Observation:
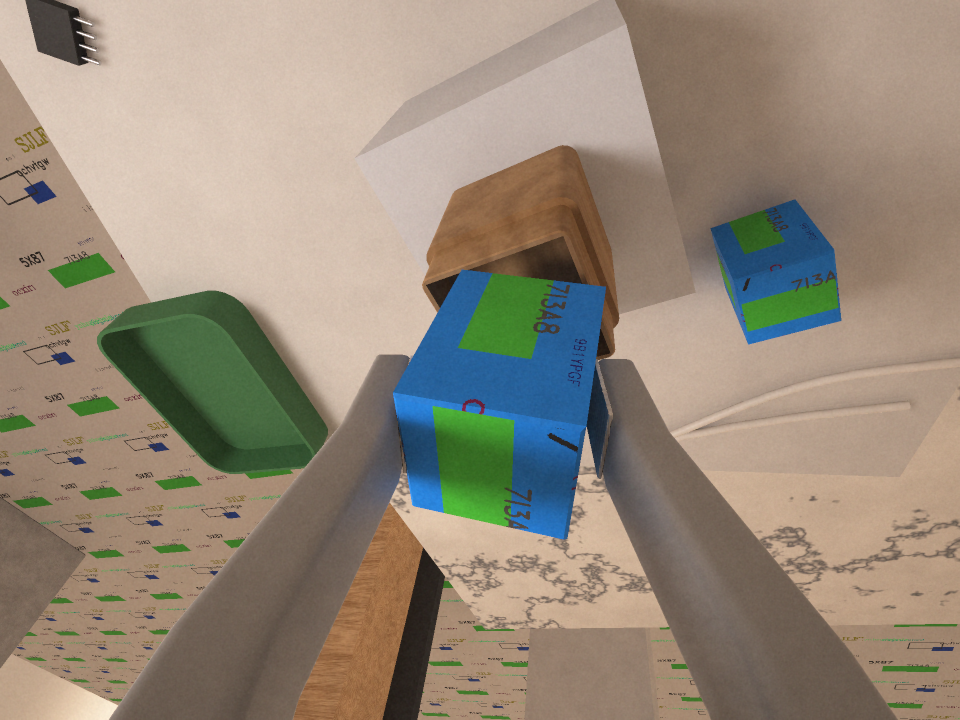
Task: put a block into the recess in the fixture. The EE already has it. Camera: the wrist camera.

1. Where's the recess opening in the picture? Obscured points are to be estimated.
(520, 319)
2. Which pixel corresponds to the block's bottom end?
(529, 334)
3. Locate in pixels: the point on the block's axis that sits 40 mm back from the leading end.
(494, 446)
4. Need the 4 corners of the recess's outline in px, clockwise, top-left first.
(425, 285), (563, 235), (610, 353), (486, 385)
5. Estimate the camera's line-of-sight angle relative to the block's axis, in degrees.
38.0°
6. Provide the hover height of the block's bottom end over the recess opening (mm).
3.4 mm
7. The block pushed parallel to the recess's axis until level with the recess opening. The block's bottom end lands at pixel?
(530, 326)
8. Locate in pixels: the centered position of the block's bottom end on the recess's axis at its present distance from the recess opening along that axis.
(519, 327)
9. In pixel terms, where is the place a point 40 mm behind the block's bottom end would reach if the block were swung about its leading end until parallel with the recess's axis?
(517, 451)
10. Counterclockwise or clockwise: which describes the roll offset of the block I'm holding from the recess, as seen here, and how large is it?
Clockwise, 24.7°.
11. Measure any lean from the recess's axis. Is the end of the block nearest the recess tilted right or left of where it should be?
right
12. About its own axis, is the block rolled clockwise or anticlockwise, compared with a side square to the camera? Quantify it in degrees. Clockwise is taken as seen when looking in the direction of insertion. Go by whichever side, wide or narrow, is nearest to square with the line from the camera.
anticlockwise, 11.2°
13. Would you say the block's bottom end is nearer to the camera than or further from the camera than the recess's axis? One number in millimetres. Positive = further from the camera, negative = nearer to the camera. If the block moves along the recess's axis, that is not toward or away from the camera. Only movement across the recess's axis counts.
1.8
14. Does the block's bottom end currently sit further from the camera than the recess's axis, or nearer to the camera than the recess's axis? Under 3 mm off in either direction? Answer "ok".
ok
